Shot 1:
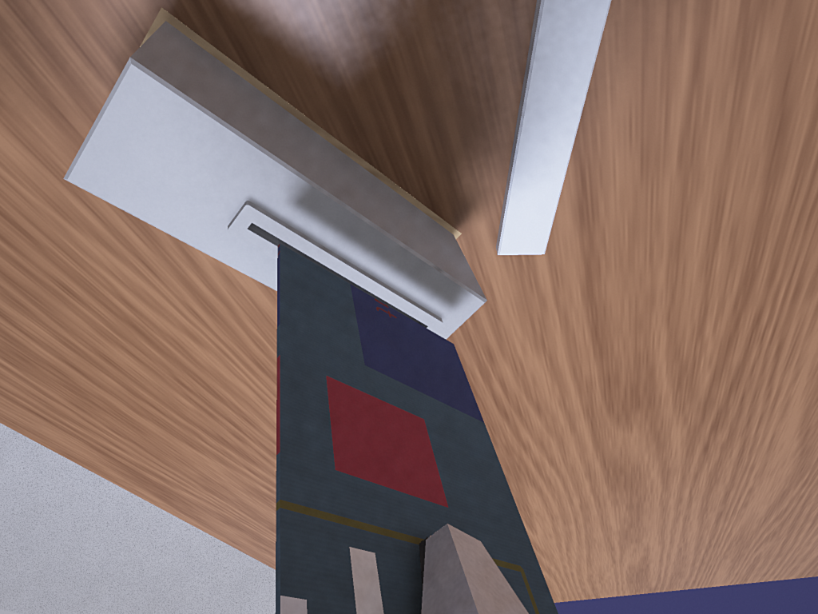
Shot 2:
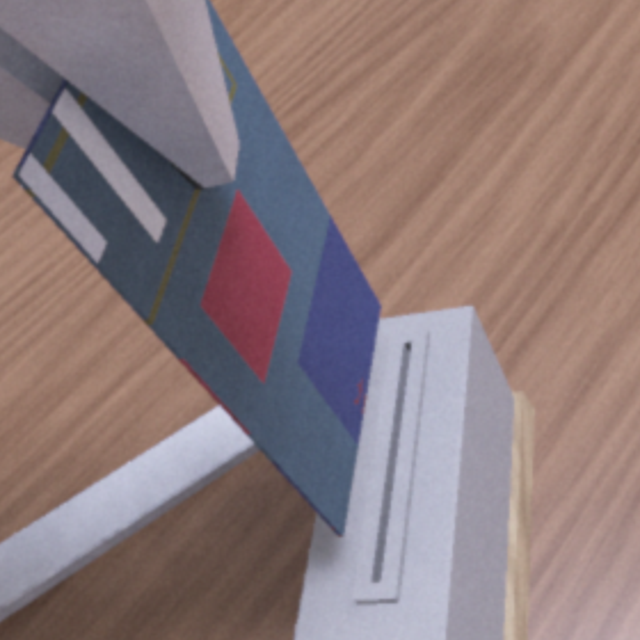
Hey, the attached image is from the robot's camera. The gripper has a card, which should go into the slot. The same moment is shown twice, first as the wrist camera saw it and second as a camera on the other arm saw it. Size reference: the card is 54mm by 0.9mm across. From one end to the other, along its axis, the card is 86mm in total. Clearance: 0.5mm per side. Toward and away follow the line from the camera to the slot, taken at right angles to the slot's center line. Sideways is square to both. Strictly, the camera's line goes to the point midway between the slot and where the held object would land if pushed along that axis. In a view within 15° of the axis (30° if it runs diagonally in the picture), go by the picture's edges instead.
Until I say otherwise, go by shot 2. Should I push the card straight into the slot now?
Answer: No. Shift the card 6 mm towards the camera. Then slide it straight in.

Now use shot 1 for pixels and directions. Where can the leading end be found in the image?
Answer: [375, 300]

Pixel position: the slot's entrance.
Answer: [347, 282]

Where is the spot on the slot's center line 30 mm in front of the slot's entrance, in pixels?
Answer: [361, 365]

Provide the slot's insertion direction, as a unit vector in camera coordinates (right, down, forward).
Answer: [-0.19, -0.60, 0.77]

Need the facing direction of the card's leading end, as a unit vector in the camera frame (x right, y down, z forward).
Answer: [-0.19, -0.61, 0.77]

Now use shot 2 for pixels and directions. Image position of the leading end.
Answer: [362, 412]

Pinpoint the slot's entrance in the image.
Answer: [393, 451]

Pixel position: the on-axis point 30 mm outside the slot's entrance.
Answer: [331, 363]

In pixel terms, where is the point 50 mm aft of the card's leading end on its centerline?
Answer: [239, 232]

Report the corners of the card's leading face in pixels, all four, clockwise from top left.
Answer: [377, 312], [381, 311], [345, 530], [340, 531]

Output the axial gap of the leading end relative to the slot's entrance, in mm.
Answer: 8 mm

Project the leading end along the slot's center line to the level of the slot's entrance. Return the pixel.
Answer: [378, 433]

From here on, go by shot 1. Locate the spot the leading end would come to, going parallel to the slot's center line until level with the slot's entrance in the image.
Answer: [371, 280]

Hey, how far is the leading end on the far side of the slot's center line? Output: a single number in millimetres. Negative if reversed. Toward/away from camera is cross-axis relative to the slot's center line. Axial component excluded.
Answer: +1

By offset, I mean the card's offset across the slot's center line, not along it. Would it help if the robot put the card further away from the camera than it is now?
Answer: No
